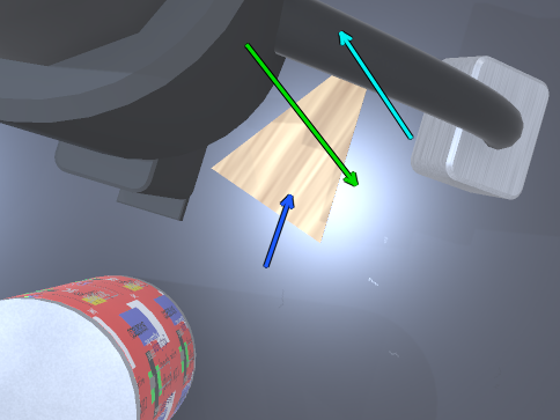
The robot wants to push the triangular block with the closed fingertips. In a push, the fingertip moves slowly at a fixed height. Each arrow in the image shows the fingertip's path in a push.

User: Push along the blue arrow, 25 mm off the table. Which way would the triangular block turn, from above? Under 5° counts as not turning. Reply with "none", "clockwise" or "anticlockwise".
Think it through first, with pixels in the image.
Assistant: The push goes from (266, 265) to (289, 196).
In the image, it goes mostly up.
The center of mass is at (306, 153).
The push's line passes through the center of mass.
Pushing up, through the center of mass, slides it with almost no turn.
Answer: none
